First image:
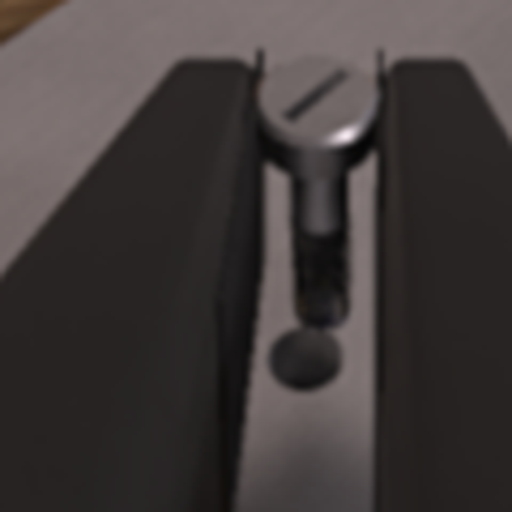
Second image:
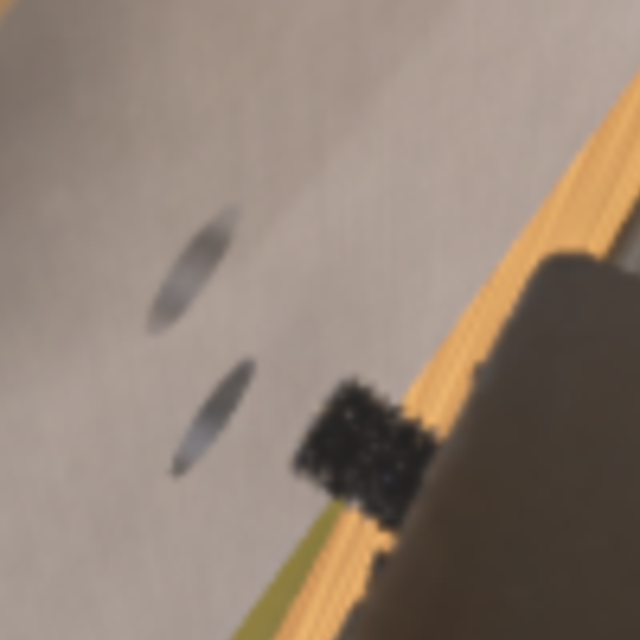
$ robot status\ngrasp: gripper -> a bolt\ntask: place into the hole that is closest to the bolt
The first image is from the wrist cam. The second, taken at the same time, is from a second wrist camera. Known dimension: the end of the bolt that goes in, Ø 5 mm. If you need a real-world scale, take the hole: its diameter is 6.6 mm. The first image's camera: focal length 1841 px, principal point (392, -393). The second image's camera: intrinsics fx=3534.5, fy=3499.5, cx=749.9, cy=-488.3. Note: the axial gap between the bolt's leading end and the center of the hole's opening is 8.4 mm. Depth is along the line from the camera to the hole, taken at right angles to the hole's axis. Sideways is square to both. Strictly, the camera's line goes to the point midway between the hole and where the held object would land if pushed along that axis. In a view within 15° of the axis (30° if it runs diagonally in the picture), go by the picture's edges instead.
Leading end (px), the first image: (322, 309)
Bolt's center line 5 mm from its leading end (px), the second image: (419, 486)
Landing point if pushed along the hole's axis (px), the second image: (158, 313)
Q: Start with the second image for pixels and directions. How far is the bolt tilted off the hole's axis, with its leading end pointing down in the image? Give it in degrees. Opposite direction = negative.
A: 0.0
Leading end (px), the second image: (320, 420)
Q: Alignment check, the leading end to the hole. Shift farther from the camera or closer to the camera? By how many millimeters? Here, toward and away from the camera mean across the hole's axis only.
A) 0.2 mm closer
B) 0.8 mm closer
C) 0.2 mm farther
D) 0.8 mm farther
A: D
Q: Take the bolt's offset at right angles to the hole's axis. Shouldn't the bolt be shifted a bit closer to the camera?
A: No
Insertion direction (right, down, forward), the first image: [0.00, 0.86, 0.51]
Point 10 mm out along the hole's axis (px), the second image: (385, 397)
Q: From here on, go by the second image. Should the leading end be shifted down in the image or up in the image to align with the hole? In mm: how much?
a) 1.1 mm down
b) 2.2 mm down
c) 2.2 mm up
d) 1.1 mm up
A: c
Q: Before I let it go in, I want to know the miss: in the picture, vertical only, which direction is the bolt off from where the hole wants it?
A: Down
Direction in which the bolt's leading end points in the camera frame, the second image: [-0.84, -0.49, 0.23]
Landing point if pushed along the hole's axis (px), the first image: (324, 375)
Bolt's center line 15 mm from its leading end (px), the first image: (318, 180)
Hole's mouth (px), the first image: (305, 358)
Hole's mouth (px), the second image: (193, 270)
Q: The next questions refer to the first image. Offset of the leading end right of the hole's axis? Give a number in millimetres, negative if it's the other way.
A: 1.5
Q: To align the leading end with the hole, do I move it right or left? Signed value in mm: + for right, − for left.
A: -1.5
